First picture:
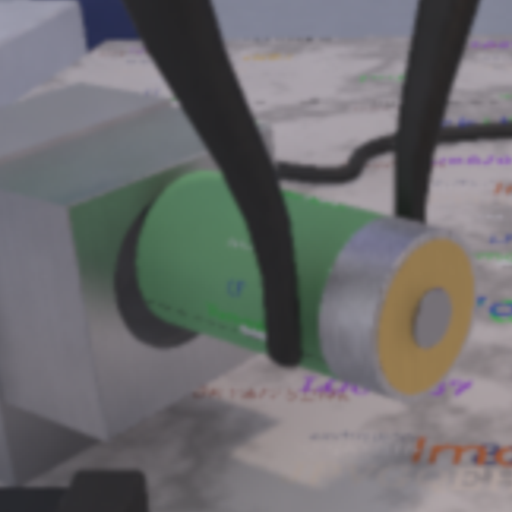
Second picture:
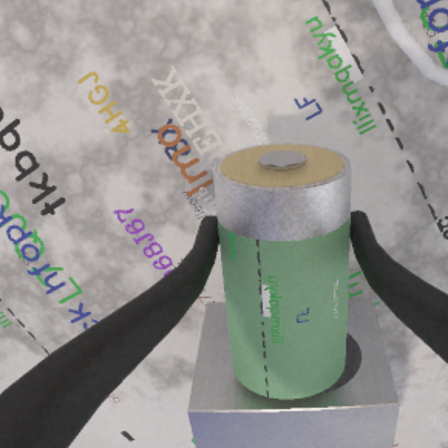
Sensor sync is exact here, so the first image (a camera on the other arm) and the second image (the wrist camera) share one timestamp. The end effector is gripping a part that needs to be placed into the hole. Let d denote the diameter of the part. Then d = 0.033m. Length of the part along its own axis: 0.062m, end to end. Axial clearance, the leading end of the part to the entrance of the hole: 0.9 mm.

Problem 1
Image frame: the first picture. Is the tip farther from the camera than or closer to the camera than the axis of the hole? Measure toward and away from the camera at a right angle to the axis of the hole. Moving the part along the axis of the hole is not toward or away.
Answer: farther
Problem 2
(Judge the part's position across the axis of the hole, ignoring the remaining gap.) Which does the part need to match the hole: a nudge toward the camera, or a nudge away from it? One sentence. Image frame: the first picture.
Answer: It needs a nudge toward the camera.
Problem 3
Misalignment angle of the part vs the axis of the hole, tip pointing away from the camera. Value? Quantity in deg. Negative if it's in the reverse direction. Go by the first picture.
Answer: -1
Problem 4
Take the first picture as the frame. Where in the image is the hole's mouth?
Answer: (177, 269)
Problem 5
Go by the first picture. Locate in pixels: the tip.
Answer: (195, 247)
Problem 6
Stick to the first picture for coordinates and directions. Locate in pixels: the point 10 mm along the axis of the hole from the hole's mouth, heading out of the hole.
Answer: (211, 278)
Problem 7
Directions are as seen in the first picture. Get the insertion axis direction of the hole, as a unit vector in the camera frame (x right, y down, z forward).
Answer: [-0.81, -0.20, 0.56]
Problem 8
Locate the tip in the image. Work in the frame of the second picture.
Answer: (288, 361)
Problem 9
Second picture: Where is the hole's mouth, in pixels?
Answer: (304, 355)
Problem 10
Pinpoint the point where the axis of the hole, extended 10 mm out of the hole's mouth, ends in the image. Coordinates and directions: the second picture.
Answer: (304, 329)
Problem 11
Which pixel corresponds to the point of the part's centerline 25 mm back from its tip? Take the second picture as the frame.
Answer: (286, 290)
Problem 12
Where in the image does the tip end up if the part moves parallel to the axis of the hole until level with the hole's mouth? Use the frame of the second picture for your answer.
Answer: (288, 363)
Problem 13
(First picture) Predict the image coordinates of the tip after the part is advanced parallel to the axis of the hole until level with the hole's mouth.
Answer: (192, 246)
